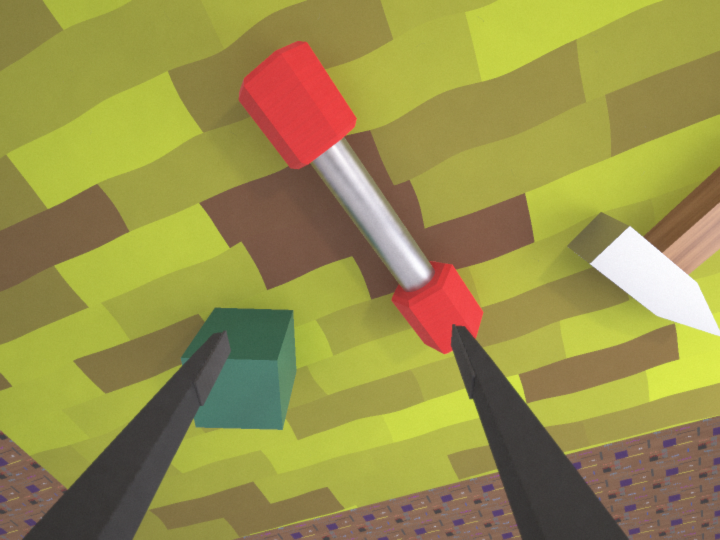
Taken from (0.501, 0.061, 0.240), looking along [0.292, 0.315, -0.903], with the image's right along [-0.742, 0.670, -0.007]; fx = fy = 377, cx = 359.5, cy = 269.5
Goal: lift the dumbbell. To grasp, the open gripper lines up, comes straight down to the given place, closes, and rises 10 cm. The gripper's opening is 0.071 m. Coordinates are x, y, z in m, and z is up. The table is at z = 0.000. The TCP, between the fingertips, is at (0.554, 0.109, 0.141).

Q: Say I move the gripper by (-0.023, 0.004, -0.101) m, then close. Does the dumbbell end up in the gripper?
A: No
